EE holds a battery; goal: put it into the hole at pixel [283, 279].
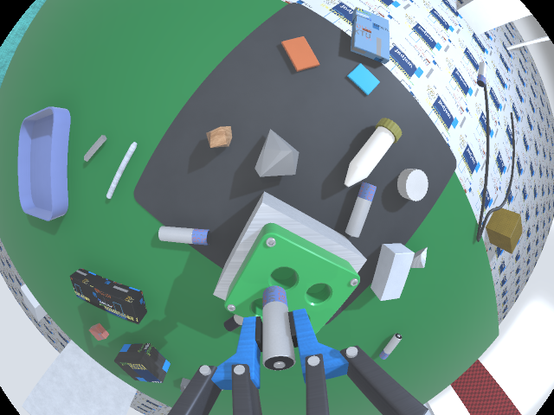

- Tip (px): (274, 294)
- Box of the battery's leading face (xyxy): [262, 285, 285, 302]
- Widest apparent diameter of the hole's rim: 27 px
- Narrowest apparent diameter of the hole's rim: 23 px
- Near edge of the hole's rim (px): (282, 268)
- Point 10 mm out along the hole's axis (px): (284, 289)
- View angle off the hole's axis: 33°
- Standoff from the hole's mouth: 1.8 mm
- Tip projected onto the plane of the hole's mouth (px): (274, 292)

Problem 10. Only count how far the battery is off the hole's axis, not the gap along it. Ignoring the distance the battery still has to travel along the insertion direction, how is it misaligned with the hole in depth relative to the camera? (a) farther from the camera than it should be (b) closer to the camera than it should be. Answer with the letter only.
a

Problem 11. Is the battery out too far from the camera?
Yes

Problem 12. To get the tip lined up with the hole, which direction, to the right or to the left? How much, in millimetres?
6.3 mm right

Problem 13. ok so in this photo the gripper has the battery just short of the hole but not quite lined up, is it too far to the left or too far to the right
too far to the left

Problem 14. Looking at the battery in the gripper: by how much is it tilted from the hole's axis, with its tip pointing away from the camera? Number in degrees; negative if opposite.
-3
